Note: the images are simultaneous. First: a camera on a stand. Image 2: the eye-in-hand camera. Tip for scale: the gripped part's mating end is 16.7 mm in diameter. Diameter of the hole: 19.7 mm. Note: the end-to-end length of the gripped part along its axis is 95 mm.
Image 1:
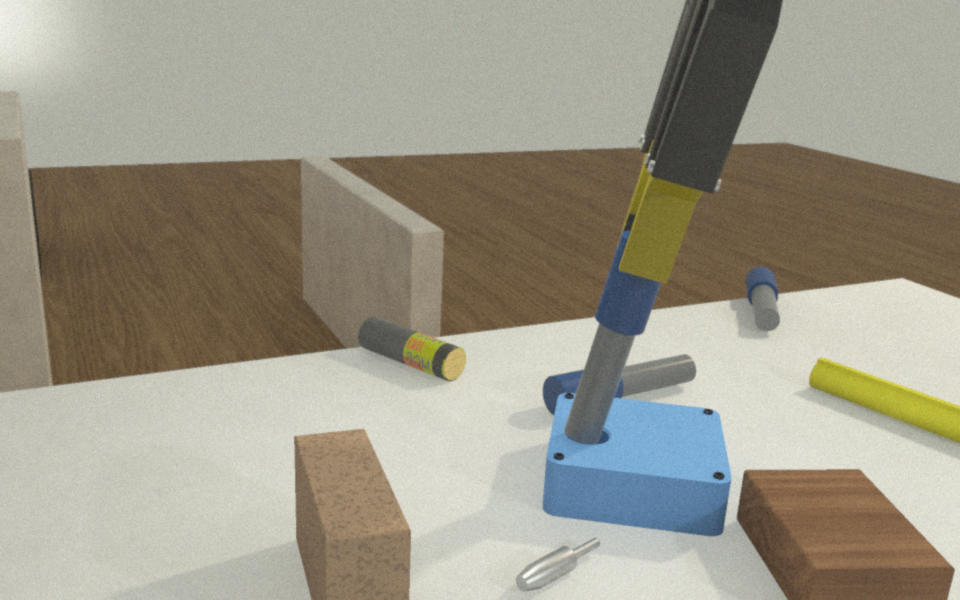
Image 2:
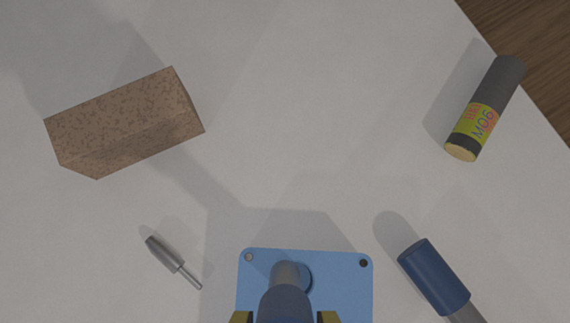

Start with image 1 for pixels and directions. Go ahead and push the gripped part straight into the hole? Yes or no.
No. Swing the gripped part's back end 12° to the left, pivoting on its tip. Shift the gripped part 0.27 cm to the right and 0.58 cm further from the camera. Then slide it straight in.
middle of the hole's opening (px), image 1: [587, 433]
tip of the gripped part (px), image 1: [581, 434]
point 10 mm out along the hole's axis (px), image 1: [589, 413]
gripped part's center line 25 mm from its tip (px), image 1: [597, 386]
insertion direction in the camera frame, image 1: [-0.05, 0.94, 0.32]
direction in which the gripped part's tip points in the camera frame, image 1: [-0.25, 0.90, 0.34]
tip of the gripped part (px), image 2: [285, 275]
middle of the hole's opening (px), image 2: [295, 280]
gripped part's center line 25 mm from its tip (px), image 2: [285, 288]
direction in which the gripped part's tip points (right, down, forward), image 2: [0.00, 0.00, 1.00]
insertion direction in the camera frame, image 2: [-0.01, 0.21, 0.98]
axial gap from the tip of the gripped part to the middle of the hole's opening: 0.19 cm
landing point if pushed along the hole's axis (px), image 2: [284, 274]
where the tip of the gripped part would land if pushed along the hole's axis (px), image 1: [581, 438]
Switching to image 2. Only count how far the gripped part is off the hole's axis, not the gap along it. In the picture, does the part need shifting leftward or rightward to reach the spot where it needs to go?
It needs shifting rightward.
